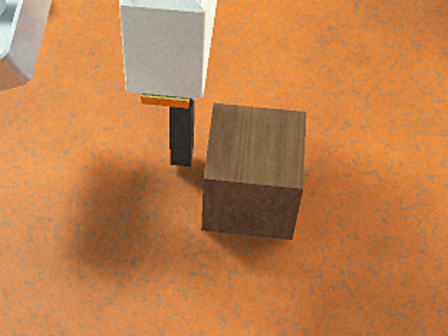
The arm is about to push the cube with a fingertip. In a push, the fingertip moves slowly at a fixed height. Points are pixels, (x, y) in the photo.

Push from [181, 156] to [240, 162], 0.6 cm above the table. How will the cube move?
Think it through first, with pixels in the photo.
In the photo, it goes mostly right.
The center of mass is at [253, 171]. Projected to the push's height, it's at [250, 191].
The push's line passes above the center of mass.
Pushing right, above the center of mass, turns it clockwise.
Answer: It slides, and turns clockwise by about 20° (seen from above).
